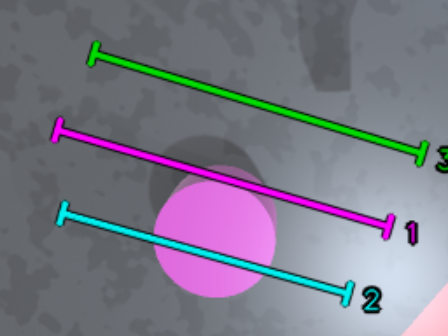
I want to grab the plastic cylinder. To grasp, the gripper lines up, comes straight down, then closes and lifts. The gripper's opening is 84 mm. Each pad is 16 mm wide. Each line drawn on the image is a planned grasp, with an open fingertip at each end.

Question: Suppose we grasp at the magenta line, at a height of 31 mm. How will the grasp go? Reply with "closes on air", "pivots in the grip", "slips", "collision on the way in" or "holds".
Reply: closes on air
